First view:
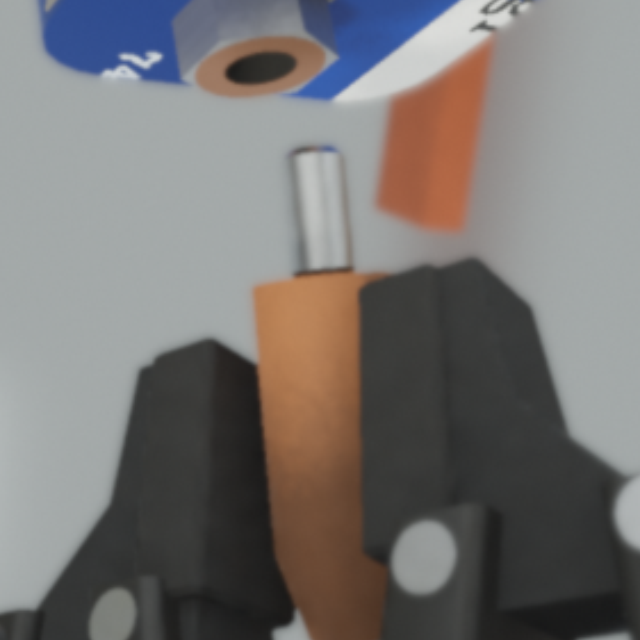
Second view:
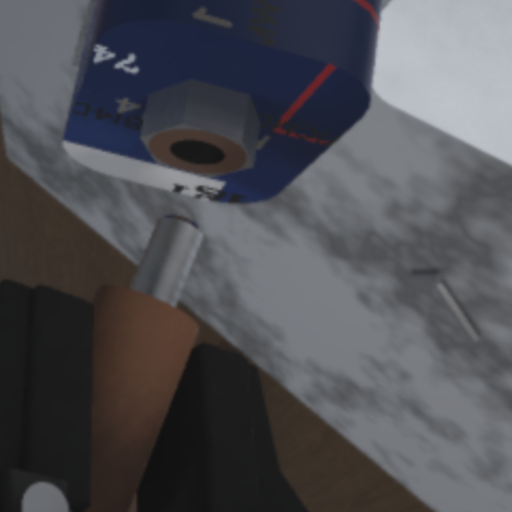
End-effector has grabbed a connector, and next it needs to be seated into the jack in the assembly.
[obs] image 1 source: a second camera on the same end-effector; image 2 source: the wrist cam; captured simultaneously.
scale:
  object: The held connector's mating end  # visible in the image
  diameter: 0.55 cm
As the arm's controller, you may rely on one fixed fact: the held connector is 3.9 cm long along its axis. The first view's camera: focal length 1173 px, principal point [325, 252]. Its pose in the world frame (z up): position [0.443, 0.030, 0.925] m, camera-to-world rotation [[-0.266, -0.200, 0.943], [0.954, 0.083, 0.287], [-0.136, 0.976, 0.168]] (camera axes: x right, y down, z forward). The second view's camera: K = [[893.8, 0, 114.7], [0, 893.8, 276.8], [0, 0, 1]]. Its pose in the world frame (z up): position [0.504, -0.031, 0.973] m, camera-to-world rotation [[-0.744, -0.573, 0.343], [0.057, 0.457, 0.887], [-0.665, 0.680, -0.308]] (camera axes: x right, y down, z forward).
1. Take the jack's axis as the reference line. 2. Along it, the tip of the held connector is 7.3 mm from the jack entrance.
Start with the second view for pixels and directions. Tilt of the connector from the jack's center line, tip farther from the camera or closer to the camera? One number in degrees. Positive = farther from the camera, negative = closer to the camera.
1

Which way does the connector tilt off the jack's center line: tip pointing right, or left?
right

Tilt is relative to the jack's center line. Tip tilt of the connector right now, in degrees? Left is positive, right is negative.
-11°

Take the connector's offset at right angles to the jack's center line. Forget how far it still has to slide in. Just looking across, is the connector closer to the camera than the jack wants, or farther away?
farther away

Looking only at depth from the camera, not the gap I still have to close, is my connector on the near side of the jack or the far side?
It's on the far side.
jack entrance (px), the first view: [260, 68]
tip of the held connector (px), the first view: [311, 149]
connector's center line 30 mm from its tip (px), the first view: [347, 516]
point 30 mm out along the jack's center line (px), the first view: [326, 422]
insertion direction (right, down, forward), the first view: [-0.18, -0.94, 0.28]
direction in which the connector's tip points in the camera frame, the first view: [-0.10, -0.99, 0.10]
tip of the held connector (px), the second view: [182, 222]
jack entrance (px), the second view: [197, 152]
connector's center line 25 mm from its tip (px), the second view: [98, 429]
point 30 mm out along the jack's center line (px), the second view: [150, 416]
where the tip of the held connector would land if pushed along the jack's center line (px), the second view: [193, 164]
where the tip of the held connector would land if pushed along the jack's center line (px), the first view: [296, 69]
